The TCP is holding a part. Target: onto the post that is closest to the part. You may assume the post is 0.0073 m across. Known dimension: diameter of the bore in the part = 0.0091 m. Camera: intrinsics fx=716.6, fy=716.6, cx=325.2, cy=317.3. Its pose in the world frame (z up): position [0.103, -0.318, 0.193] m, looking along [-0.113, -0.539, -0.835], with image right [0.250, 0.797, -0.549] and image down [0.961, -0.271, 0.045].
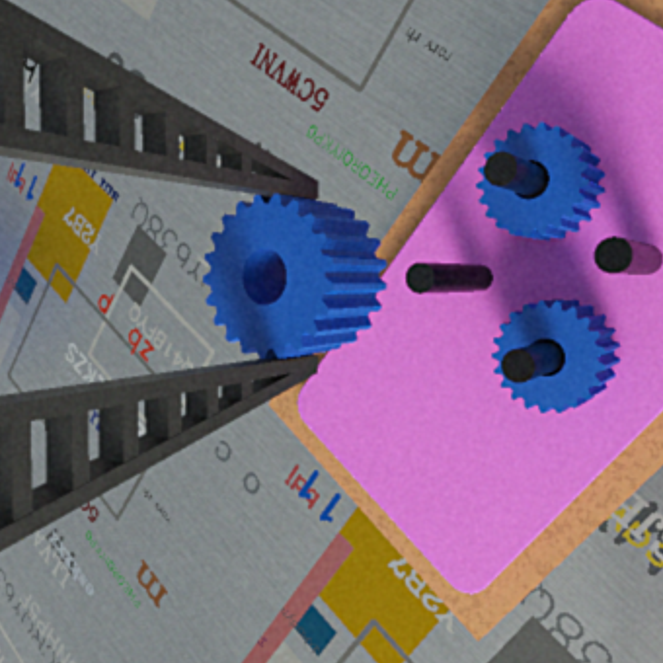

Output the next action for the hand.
It's lined up and straight, so guide it straight on.

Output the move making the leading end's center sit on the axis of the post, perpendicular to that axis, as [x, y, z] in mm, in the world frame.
[0.1, 0.0, 0.0]

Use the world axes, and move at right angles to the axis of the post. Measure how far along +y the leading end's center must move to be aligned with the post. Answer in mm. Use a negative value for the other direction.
0

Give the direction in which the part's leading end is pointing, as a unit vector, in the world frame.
[0.00, 0.00, -1.00]
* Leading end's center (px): (322, 277)
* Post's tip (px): (419, 277)
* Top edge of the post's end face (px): (419, 261)
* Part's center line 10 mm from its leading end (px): (289, 277)
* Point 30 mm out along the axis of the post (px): (350, 277)
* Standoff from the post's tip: 40 mm
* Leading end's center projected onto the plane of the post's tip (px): (419, 277)
